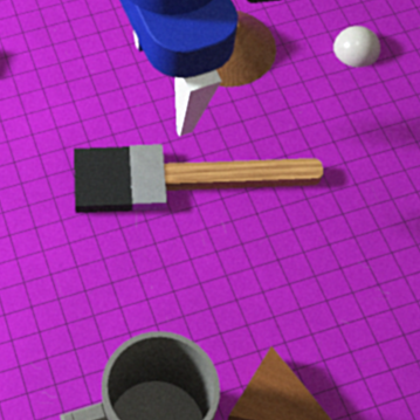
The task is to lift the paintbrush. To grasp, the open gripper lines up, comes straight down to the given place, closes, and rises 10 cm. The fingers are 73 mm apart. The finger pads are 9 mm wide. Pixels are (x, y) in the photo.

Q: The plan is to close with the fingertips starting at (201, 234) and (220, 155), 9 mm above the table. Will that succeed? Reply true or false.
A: true
